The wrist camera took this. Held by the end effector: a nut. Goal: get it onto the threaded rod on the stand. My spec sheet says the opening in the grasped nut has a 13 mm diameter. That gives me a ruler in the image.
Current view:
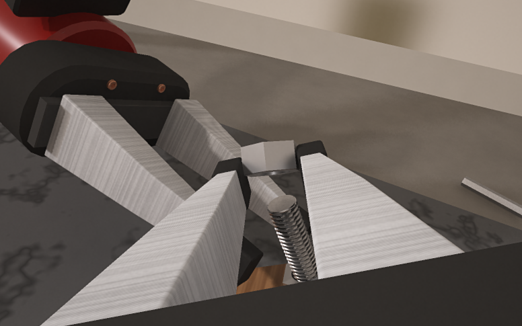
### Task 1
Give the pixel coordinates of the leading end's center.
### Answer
[272, 173]
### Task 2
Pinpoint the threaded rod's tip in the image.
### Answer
[281, 203]
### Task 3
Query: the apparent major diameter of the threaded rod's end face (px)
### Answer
31 px
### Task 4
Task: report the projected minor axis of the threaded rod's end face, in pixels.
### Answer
16 px
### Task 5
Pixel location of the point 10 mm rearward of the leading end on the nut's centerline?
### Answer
[269, 146]
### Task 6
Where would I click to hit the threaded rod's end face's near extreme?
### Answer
[284, 210]
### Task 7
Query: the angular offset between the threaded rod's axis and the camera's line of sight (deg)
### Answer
59°
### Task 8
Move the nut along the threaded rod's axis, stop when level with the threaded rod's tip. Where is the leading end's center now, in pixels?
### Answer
[282, 200]
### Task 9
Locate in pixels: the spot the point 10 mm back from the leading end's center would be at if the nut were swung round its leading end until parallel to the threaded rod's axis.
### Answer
[264, 149]
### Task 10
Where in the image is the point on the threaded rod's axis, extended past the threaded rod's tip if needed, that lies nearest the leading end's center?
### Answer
[271, 175]
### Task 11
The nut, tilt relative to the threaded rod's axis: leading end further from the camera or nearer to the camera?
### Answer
nearer
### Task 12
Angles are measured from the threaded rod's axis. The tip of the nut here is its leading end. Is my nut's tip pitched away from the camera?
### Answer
No.
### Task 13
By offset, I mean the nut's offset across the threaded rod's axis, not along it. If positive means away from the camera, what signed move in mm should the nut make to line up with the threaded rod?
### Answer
-1 mm
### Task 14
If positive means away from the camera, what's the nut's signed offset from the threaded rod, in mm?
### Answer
+1 mm
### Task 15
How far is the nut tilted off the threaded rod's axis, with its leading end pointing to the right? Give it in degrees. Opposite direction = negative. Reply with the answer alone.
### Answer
-14
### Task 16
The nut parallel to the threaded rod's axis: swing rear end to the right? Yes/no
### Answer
no
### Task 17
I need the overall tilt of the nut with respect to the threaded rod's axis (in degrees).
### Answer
34°
